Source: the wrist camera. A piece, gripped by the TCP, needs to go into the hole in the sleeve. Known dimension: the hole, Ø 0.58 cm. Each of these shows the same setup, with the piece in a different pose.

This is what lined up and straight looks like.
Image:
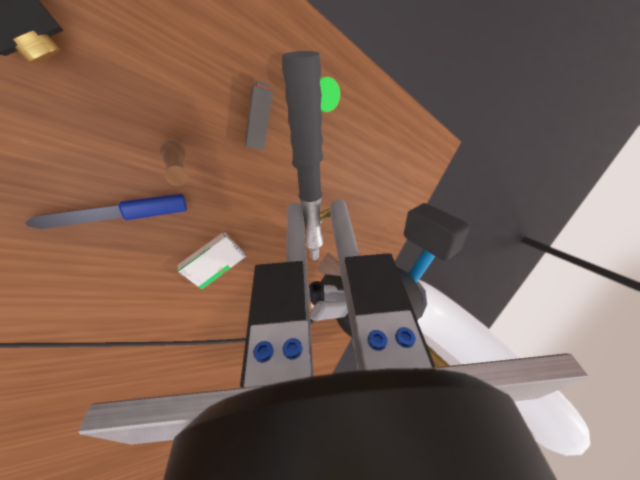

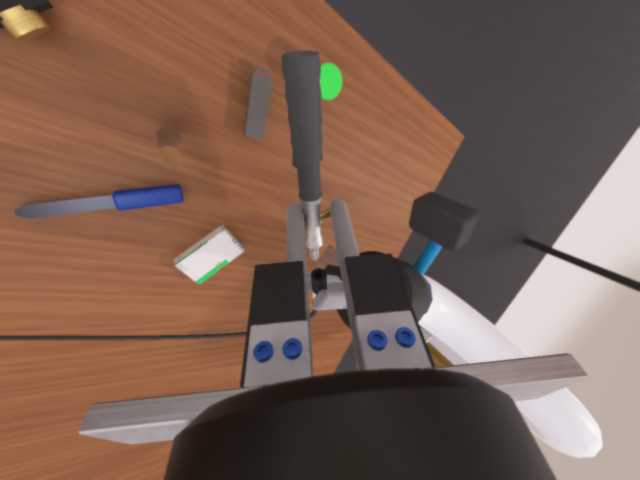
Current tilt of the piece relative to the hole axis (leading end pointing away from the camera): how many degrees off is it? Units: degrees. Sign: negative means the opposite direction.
0
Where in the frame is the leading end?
(314, 259)
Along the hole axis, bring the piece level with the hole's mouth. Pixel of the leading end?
(315, 274)

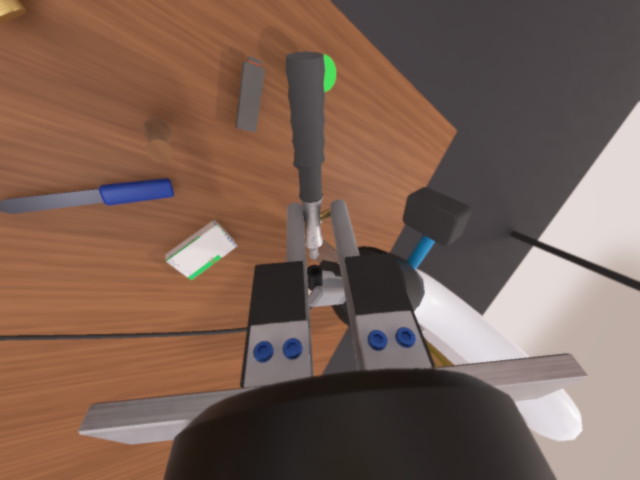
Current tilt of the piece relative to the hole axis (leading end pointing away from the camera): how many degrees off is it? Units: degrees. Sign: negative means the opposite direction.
0
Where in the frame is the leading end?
(313, 258)
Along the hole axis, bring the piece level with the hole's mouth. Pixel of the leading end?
(314, 271)

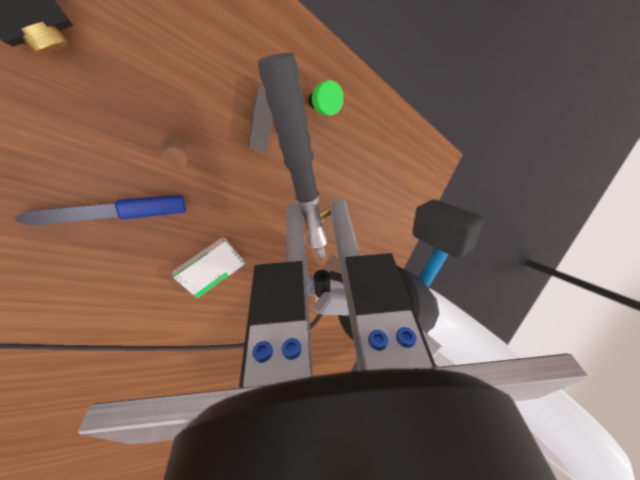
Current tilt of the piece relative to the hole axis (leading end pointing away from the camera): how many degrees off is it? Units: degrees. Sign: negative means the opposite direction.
+6
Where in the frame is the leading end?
(321, 257)
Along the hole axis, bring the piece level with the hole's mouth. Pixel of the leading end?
(321, 271)

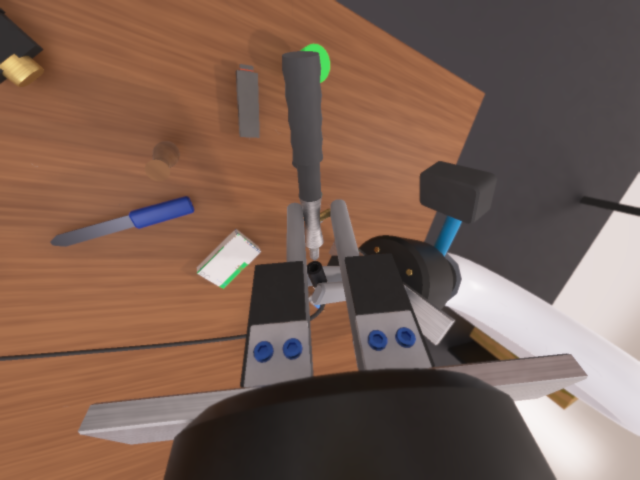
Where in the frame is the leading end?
(314, 258)
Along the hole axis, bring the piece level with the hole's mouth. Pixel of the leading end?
(316, 264)

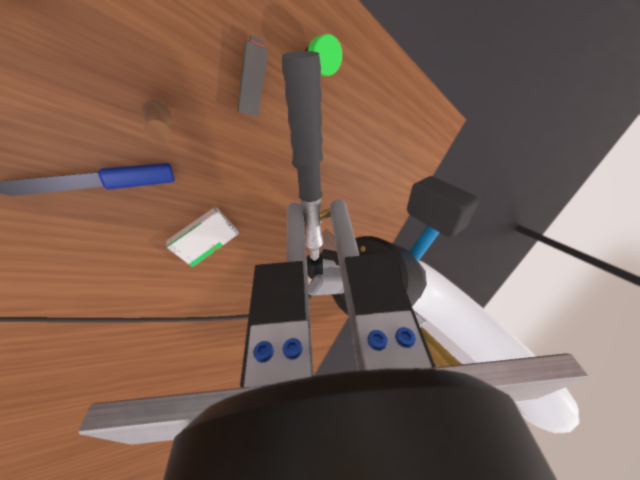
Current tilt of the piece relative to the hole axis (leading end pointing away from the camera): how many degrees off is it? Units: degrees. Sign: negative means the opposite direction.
-3
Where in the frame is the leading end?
(314, 258)
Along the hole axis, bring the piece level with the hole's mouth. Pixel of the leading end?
(314, 264)

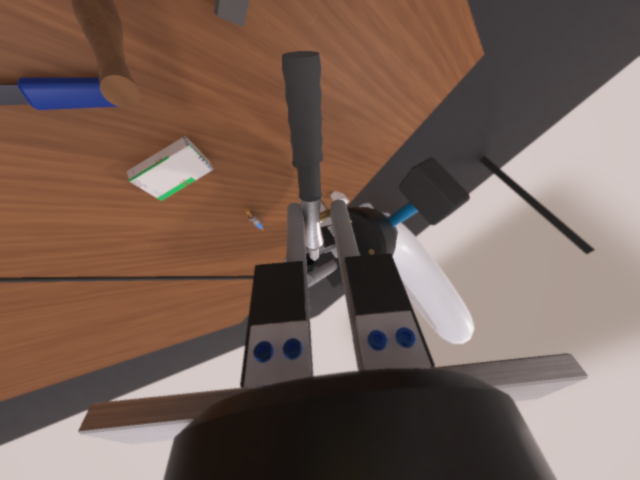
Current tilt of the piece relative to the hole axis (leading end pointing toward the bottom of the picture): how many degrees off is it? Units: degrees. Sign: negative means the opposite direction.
+26
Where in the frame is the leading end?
(314, 258)
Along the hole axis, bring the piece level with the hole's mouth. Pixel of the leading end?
(312, 262)
